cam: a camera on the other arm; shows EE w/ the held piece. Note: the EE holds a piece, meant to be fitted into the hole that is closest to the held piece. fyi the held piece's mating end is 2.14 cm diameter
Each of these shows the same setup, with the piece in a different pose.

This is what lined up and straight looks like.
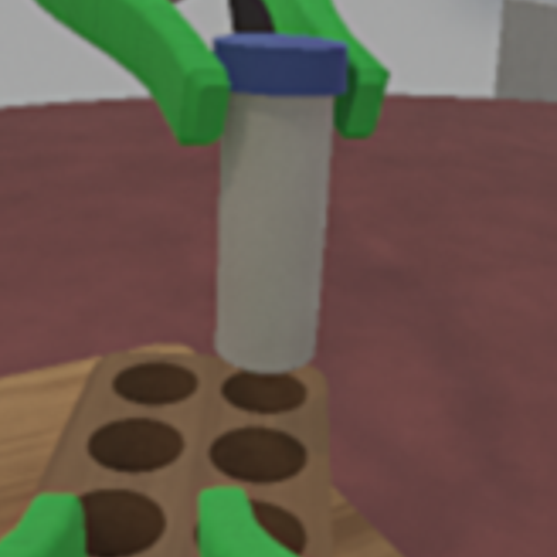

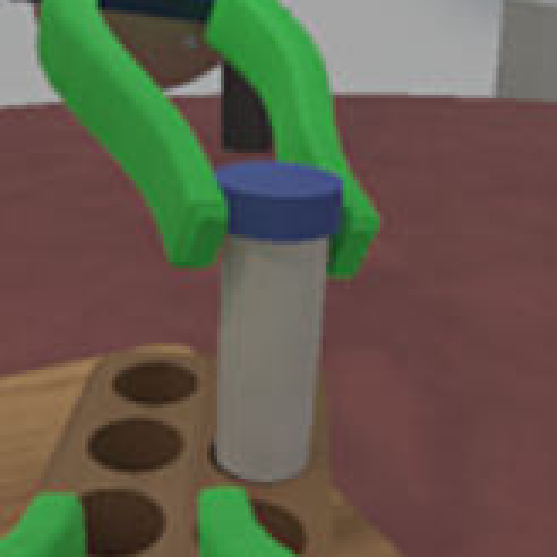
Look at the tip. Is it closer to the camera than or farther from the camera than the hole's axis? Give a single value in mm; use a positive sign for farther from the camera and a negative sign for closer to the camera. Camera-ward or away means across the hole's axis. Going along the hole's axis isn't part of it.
-1.7
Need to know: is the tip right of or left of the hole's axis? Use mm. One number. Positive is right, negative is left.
+0.8
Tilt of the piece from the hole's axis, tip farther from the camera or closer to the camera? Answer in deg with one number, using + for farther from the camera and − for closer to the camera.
0
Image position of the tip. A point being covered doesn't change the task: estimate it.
[261, 457]
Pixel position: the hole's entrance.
[258, 453]
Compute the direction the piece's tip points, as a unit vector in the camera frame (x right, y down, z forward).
[-0.01, 0.86, 0.50]
